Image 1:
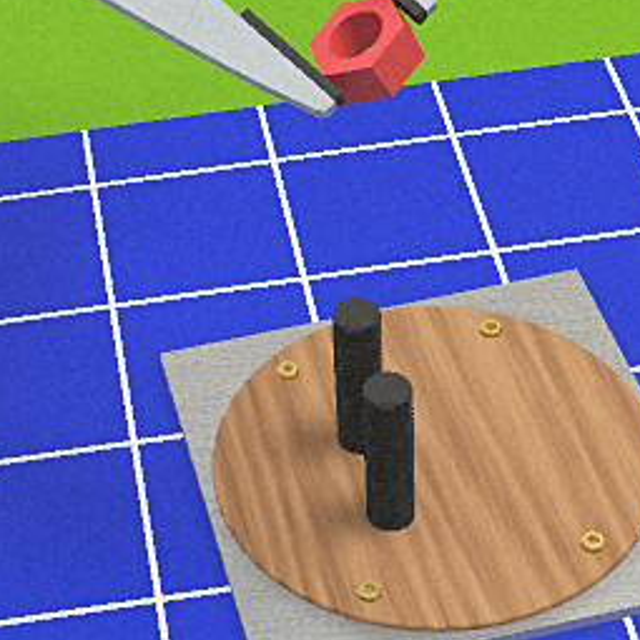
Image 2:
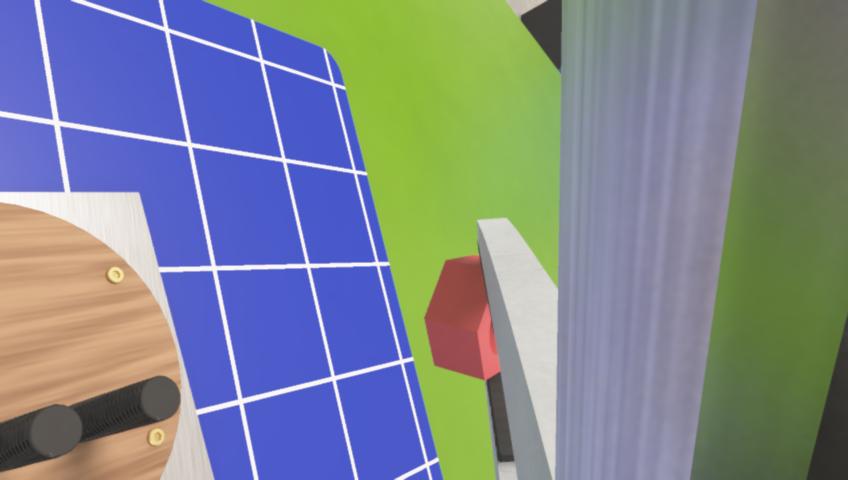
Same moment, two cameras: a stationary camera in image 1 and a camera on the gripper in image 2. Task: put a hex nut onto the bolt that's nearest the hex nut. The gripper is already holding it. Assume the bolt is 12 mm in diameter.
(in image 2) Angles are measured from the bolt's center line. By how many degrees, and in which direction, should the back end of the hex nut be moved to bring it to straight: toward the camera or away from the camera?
2.1°, toward the camera
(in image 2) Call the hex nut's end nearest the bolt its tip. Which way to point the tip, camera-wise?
Away from the camera.
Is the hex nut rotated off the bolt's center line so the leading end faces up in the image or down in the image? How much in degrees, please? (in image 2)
up, 27.1°
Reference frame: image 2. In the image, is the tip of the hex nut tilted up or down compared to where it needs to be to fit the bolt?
up
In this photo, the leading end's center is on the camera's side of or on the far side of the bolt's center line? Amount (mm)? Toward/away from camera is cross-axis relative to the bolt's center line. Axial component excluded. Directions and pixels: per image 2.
0 mm
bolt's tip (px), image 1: [387, 387]
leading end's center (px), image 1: [378, 65]
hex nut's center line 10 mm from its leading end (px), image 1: [356, 35]
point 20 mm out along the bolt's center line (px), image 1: [385, 324]
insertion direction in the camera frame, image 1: [0.07, 0.76, 0.64]
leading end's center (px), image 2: [453, 308]
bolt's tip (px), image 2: [161, 397]
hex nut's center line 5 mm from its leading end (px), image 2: [477, 314]
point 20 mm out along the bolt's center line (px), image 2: [209, 383]
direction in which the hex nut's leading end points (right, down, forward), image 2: [-0.85, -0.16, 0.49]
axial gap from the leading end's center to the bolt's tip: 93 mm
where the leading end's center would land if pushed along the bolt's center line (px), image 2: [161, 397]
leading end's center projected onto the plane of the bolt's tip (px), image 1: [387, 387]
